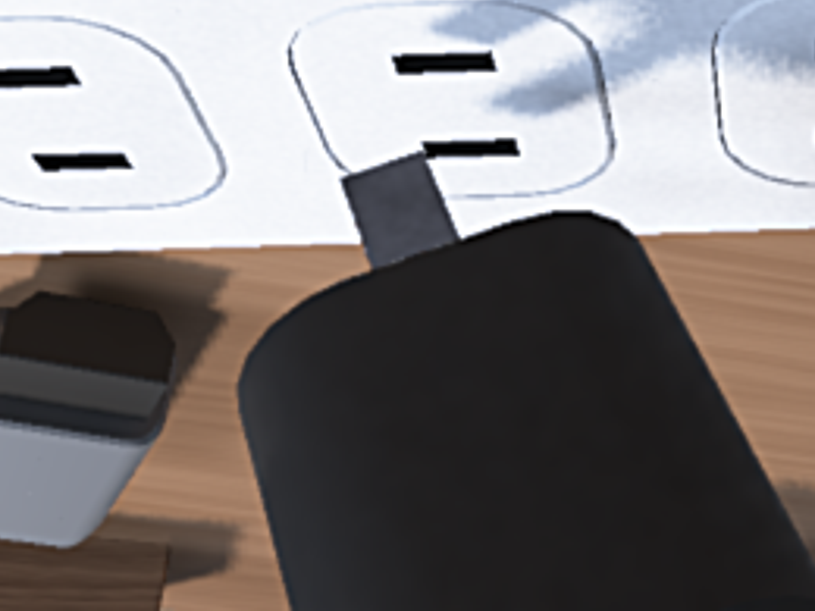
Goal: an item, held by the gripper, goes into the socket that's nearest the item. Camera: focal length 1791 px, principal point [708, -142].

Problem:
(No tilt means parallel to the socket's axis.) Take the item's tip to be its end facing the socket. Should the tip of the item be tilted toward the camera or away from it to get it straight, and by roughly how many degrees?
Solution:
Toward the camera, 20°

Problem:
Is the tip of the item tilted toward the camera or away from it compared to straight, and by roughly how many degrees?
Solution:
Away from the camera, 20°

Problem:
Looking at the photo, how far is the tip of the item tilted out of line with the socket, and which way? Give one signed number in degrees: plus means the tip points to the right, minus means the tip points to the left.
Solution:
-20°

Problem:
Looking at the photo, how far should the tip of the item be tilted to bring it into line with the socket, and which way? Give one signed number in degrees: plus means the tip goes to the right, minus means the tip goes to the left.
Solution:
20°

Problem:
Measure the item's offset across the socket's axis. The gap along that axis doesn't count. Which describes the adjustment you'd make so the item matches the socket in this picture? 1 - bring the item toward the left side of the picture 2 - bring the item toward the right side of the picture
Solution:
2

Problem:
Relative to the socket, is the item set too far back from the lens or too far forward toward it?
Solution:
Too far back from the lens, 1.8 mm.

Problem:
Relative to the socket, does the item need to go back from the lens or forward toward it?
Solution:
Forward toward the lens, 1.8 mm.
